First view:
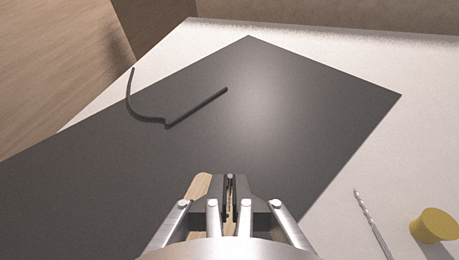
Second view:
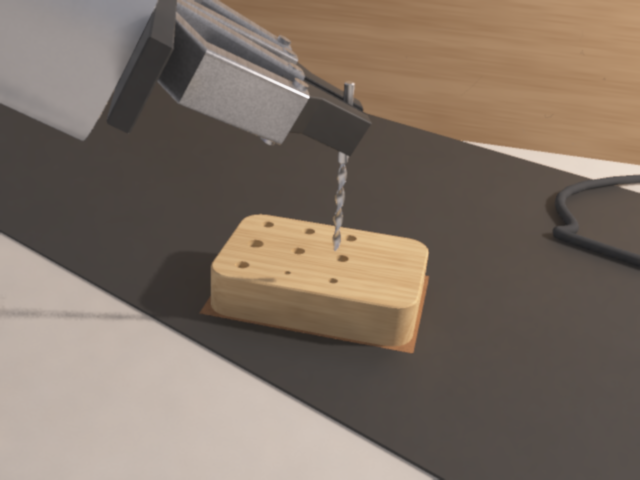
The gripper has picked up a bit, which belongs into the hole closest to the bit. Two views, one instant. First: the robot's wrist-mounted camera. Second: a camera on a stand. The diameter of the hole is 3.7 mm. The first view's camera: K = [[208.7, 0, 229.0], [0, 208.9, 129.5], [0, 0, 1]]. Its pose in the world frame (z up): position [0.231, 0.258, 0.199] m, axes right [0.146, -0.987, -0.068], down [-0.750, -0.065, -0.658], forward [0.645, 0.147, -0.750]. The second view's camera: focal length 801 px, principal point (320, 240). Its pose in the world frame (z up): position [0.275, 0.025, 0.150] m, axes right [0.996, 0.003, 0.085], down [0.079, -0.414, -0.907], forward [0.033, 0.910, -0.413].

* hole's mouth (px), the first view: (227, 215)
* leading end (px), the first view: (228, 210)
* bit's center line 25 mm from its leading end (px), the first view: (228, 199)
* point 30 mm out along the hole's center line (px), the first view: (226, 202)
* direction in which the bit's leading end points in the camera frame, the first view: [-0.02, 0.63, 0.77]
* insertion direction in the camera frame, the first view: [0.00, 0.64, 0.77]
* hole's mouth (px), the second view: (332, 280)
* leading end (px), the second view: (335, 249)
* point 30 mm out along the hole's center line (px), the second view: (339, 206)
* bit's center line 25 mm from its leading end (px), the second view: (340, 185)
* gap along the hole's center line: 13.7 mm
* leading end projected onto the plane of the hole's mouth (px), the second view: (332, 282)
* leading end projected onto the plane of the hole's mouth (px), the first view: (228, 216)
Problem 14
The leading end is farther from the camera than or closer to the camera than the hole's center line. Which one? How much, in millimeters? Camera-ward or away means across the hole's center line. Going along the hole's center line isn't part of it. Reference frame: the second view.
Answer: 1.1 mm closer
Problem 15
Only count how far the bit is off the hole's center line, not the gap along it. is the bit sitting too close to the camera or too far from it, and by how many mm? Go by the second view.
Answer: too close to the camera, 1.1 mm
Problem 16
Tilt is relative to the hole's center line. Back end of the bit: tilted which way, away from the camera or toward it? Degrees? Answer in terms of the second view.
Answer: Toward the camera, 1.6°
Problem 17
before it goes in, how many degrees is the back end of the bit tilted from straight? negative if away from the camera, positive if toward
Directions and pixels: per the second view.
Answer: +1.6°
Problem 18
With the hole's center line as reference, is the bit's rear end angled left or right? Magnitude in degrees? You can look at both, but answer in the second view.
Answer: 0.3° left
